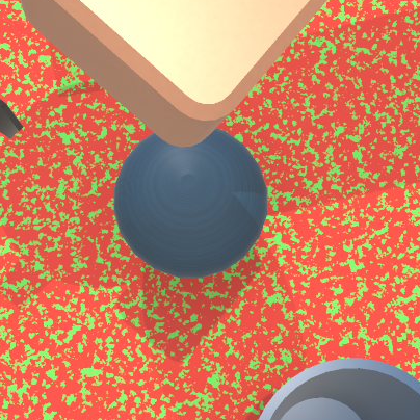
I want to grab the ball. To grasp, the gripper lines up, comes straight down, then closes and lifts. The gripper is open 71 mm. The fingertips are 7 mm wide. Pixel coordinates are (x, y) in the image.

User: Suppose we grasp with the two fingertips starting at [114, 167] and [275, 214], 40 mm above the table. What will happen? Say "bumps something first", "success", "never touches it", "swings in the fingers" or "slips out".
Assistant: success
